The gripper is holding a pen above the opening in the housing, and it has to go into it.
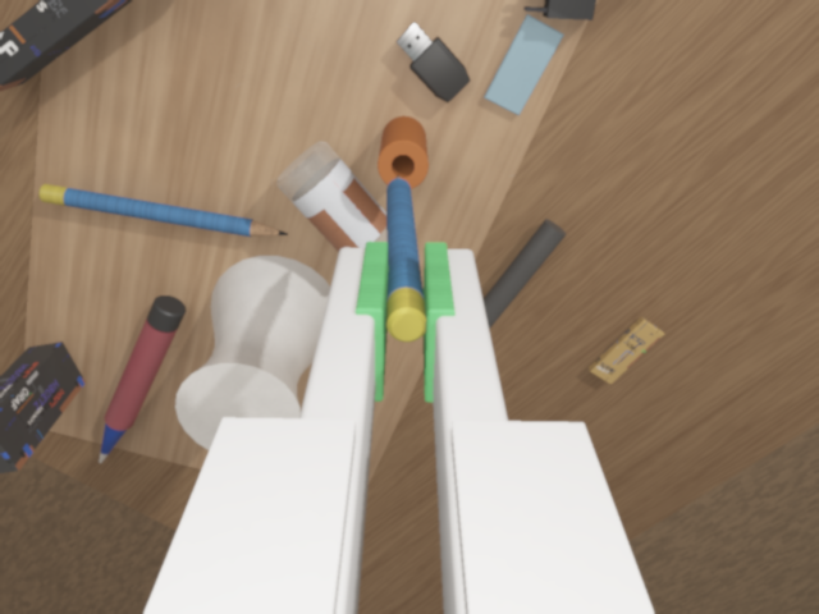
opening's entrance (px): x=403, y=166
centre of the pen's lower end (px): x=397, y=176
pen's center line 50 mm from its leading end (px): x=400, y=216
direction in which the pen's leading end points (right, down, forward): [-0.03, -0.47, 0.88]
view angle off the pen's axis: 16°
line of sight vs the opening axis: 17°
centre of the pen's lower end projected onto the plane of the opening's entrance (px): x=398, y=169
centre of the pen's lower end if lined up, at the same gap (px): x=402, y=173
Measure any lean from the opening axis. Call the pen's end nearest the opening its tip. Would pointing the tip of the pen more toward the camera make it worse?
No
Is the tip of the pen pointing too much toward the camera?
No
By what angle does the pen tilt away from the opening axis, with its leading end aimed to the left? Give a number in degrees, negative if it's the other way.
2
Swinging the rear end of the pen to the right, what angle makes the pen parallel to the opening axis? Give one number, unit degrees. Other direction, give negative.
-2
